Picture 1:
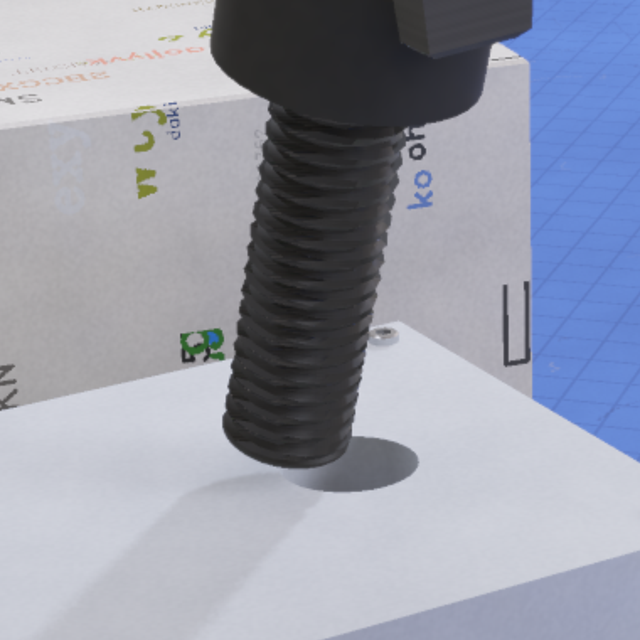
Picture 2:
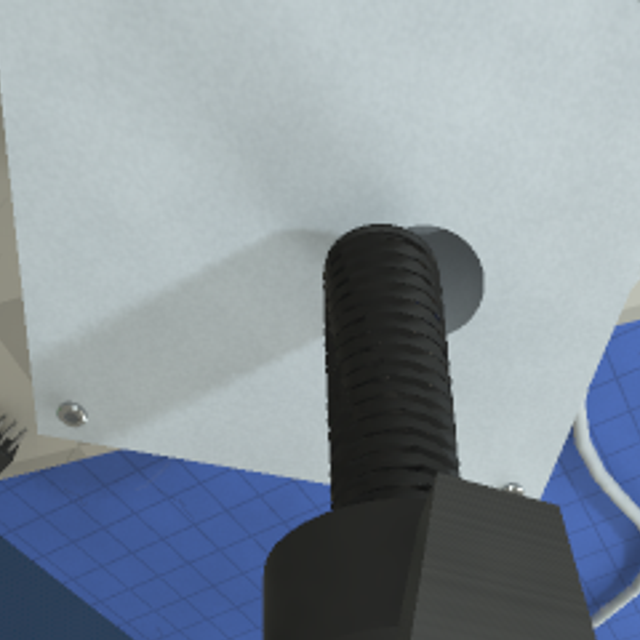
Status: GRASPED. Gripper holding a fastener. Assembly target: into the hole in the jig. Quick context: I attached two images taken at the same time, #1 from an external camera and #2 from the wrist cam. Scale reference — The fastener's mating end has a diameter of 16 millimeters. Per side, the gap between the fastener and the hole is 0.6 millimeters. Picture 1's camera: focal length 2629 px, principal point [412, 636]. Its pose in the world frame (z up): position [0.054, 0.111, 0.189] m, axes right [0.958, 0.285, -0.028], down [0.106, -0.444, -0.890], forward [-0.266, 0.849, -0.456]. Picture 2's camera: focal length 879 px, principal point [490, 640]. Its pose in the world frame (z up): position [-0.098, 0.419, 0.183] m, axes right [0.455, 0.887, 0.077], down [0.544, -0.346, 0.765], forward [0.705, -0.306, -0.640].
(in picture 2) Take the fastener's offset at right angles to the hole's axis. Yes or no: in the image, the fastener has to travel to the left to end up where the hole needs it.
No

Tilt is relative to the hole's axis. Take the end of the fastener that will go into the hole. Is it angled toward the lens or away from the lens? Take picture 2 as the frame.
Toward the lens

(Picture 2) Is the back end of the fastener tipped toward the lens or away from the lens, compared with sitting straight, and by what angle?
Away from the lens, 14°

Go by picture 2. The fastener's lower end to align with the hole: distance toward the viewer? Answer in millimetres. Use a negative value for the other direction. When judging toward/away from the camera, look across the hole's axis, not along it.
-4.4

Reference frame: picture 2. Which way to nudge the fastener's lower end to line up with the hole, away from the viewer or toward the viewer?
away

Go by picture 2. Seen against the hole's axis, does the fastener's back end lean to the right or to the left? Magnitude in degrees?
right, 2°

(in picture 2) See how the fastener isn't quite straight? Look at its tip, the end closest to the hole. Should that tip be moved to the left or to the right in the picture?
Right
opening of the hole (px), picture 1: [348, 463]
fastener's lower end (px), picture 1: [285, 436]
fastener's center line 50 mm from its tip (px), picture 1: [349, 50]
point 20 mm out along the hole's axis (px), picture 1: [341, 307]
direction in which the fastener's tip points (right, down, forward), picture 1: [-0.17, 0.80, 0.58]
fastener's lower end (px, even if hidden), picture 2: [381, 270]
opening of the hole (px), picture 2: [425, 284]
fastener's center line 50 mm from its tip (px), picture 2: [403, 589]
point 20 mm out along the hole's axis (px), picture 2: [430, 363]
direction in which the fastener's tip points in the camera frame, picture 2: [-0.10, -0.90, 0.43]
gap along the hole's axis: 4.3 mm
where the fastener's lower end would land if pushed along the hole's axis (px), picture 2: [381, 254]
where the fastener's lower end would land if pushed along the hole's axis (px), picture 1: [287, 468]

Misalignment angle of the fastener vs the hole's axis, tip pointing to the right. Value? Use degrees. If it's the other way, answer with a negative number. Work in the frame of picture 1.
-11
